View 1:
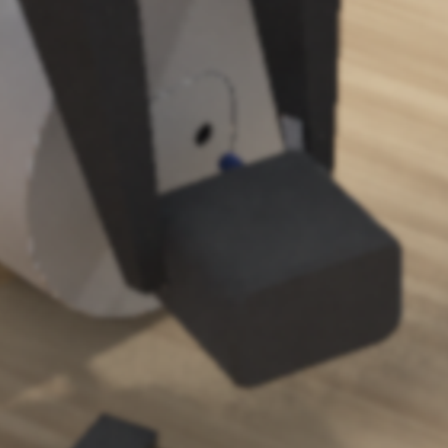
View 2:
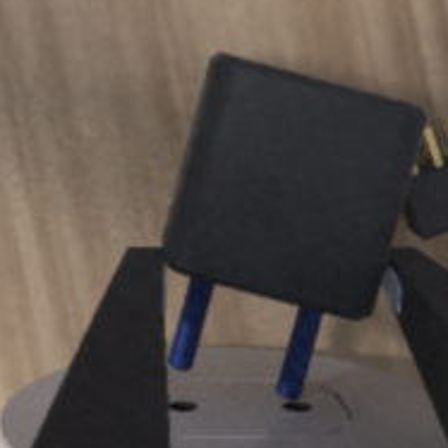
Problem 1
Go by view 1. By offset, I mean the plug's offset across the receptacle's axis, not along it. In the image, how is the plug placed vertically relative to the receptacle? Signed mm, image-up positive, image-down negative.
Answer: -1.9 mm

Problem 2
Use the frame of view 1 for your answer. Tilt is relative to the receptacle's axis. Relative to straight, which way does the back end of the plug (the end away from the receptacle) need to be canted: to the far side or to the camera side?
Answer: Far side

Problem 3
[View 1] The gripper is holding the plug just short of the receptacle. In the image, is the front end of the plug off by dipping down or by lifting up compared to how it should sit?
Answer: up

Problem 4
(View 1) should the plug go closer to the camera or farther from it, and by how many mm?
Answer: closer to the camera, 3.2 mm

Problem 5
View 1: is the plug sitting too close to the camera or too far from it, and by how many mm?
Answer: too far from the camera, 3.2 mm

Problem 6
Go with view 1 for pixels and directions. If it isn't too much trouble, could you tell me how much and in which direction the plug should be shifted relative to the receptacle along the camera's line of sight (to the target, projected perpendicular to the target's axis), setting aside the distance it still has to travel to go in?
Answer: 3.2 mm toward the camera
